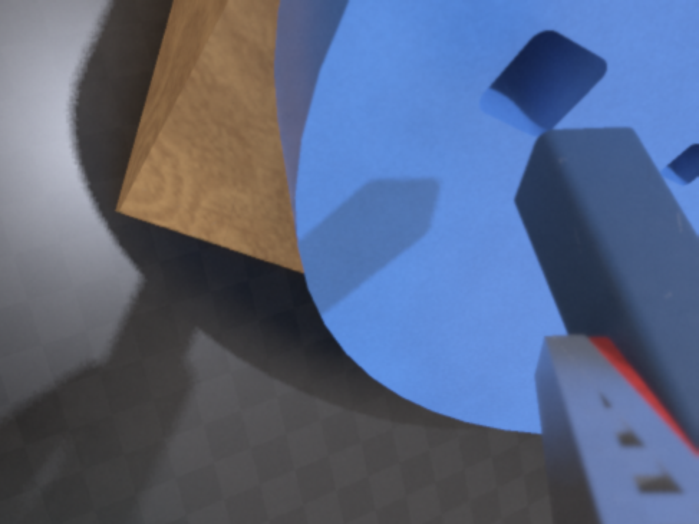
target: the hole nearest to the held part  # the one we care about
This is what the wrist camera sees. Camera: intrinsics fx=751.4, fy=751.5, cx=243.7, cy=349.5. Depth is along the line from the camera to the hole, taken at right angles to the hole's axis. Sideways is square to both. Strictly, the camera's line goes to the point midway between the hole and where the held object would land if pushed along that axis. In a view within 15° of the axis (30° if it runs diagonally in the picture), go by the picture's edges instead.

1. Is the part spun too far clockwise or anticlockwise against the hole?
anticlockwise
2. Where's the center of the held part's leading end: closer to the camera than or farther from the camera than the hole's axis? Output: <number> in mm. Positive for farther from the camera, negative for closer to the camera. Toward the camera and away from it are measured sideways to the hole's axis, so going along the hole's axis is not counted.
1
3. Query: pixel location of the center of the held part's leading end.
(572, 169)
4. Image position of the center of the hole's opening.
(542, 86)
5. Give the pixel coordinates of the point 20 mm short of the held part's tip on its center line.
(630, 286)
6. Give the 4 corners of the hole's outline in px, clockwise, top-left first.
(543, 23), (615, 65), (541, 140), (471, 106)
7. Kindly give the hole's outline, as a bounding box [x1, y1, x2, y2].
[471, 23, 615, 140]
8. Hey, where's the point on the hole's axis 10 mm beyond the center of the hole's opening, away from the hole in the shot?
(566, 131)
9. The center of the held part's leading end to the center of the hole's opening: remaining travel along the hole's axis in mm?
16 mm
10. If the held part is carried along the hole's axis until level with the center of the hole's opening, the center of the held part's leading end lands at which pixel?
(534, 95)
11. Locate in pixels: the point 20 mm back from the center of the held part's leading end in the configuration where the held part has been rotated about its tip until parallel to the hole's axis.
(633, 286)
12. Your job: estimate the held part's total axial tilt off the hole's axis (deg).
1
